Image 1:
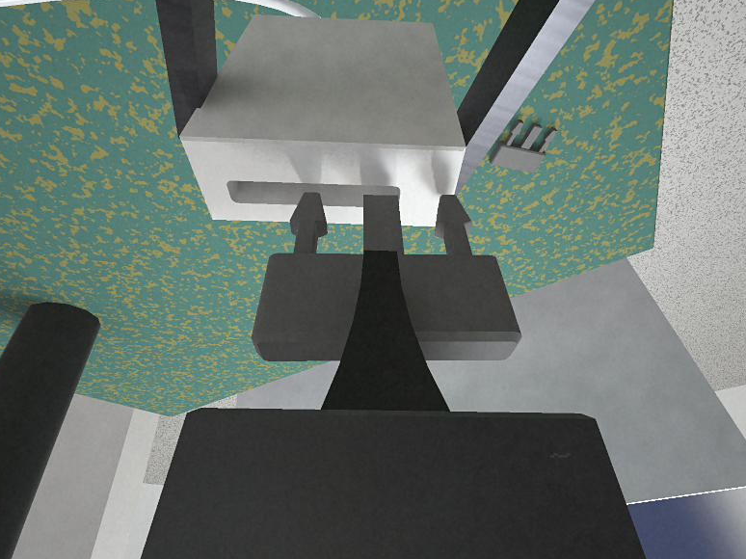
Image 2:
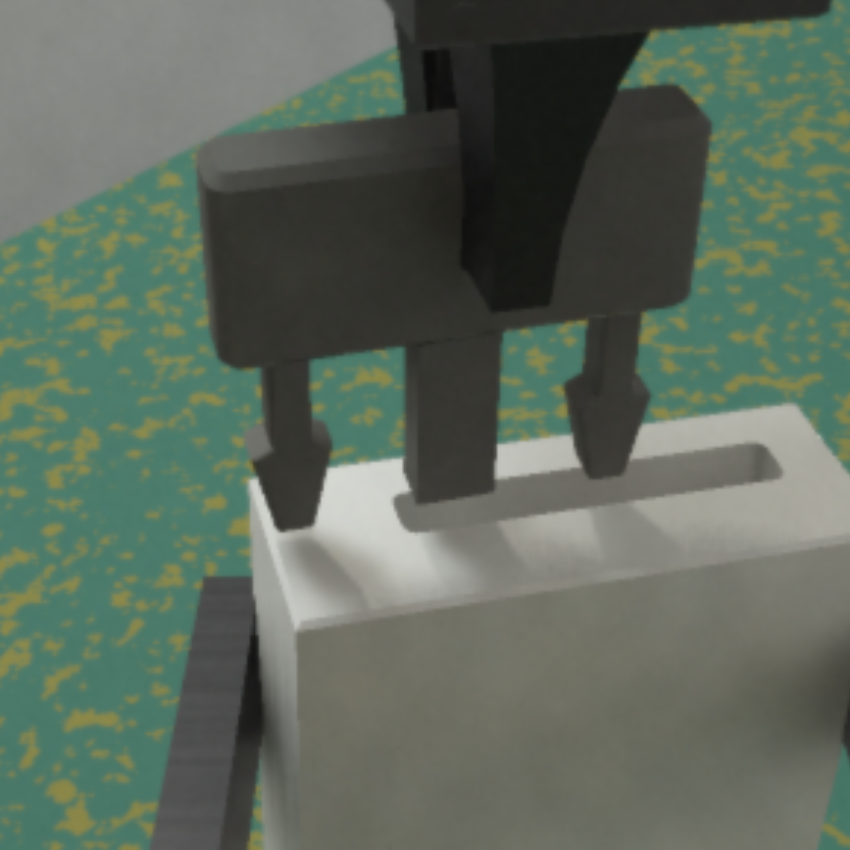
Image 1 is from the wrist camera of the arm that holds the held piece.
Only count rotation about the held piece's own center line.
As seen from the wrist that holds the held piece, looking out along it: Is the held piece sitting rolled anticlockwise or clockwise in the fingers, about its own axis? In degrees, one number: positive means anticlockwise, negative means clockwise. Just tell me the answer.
0

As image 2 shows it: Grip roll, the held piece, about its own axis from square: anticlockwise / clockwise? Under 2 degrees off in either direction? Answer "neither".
neither

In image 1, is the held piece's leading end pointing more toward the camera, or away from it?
away
